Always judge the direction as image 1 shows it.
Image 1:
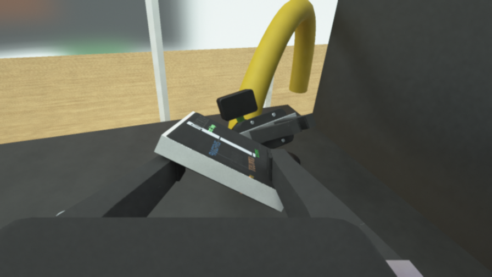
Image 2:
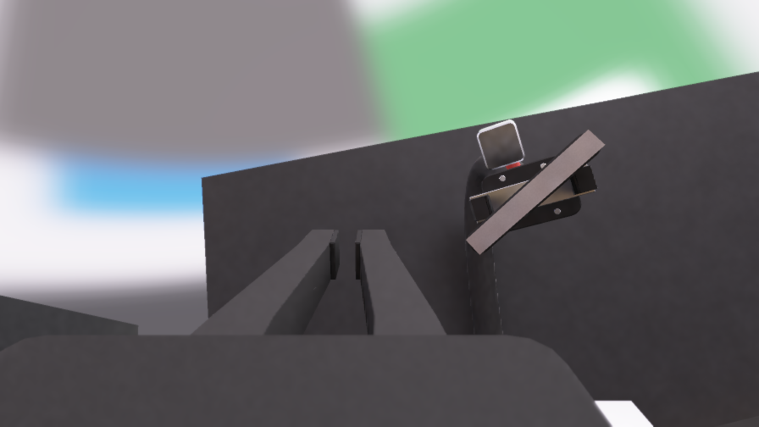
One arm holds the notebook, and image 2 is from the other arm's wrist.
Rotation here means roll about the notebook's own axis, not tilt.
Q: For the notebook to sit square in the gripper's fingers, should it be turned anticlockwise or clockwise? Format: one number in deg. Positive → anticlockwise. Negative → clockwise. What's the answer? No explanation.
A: 27

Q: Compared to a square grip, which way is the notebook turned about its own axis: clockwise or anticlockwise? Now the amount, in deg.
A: clockwise, 27°
